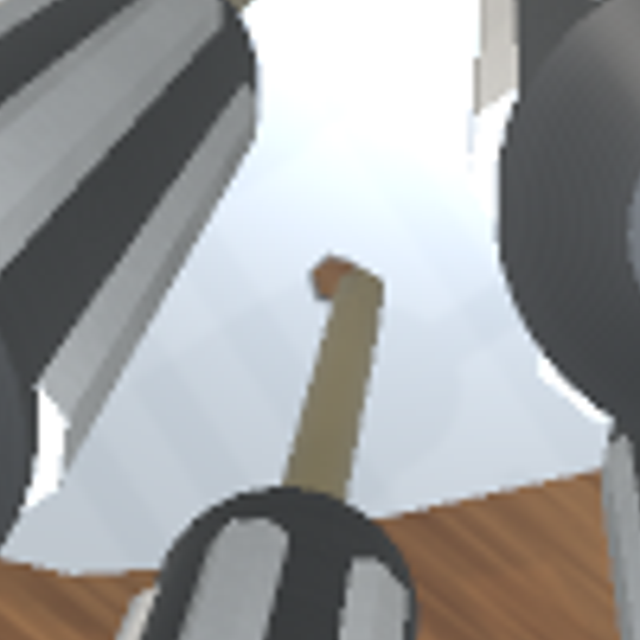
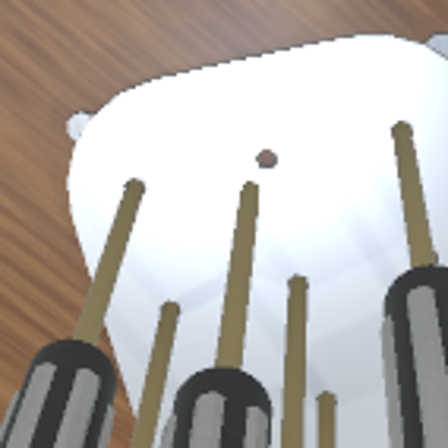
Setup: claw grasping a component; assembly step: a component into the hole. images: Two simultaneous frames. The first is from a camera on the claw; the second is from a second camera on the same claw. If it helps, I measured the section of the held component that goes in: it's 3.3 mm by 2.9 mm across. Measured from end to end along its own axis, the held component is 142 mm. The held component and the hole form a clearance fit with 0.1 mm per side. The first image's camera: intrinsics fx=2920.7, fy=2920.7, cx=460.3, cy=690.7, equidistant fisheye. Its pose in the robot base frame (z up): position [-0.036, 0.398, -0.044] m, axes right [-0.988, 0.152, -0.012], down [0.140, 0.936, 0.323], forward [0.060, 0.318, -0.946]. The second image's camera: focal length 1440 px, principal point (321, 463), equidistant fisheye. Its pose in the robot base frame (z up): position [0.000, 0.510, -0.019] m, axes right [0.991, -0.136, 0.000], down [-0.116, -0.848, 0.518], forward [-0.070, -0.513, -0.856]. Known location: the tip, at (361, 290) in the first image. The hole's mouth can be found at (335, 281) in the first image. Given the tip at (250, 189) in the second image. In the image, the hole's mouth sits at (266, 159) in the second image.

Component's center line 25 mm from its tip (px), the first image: (341, 374)
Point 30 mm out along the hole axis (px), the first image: (308, 377)
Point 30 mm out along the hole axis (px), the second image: (259, 227)
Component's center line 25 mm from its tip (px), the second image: (242, 250)
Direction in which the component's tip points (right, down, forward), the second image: [0.00, -0.52, 0.86]
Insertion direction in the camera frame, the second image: [0.00, -0.52, 0.86]
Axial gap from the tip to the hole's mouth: 10.3 mm
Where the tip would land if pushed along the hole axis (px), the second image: (253, 167)
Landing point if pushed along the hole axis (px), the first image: (367, 262)
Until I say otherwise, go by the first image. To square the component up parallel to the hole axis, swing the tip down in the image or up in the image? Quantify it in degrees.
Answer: 0°
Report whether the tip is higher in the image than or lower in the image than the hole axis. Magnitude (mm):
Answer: 1.4 mm higher
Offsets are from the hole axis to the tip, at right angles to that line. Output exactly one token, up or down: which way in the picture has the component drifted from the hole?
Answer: up
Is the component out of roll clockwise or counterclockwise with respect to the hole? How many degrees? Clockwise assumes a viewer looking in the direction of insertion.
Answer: Hard to tell from this view: probably between 39° clockwise and 7° clockwise. I'd look again from closer, or from another side.
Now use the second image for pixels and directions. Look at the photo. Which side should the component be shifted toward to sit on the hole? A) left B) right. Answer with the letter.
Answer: B
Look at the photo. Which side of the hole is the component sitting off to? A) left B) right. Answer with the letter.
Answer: A
